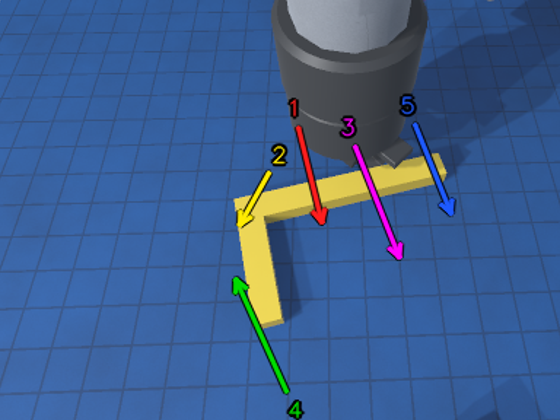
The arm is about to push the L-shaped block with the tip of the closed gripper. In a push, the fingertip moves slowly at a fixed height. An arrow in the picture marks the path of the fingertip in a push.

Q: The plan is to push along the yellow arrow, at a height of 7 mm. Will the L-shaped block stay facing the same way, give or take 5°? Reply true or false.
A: false
